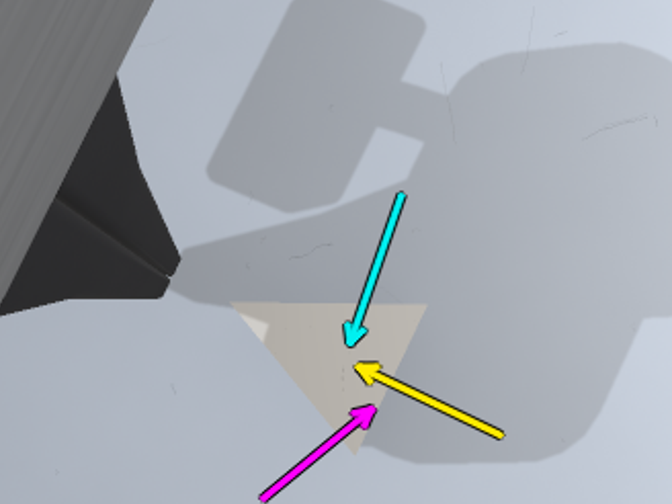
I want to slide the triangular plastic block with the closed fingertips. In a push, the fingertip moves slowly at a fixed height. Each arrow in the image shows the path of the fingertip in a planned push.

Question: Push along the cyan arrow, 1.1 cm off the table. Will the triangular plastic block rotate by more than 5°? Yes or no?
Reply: Yes
